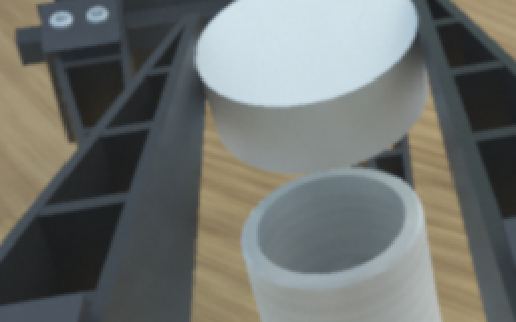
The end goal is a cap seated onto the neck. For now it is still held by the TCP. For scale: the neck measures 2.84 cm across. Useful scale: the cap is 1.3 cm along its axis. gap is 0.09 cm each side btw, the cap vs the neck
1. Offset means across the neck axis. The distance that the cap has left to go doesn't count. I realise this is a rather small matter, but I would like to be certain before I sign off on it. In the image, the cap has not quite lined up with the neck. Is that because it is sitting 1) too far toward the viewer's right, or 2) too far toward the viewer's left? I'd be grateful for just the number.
1
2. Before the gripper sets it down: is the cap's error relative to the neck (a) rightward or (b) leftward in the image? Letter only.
a
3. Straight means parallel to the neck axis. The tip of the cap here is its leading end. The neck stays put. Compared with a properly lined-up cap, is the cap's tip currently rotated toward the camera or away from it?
The tip is rotated 6° away from the camera.
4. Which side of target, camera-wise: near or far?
Far.
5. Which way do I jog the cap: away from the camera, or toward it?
toward
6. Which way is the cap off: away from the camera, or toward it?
away
